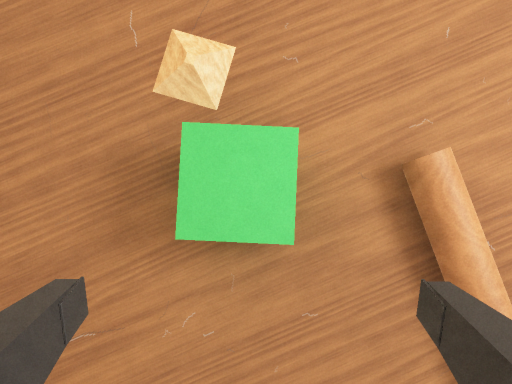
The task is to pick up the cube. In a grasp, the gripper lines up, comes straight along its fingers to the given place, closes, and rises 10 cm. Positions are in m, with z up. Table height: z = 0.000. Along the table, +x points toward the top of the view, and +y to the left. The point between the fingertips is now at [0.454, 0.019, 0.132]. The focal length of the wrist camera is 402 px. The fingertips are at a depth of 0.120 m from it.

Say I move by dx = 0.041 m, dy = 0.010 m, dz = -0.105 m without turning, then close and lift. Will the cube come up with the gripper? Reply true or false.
true

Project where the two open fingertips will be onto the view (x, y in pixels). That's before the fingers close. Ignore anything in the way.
[147, 186] and [322, 187]
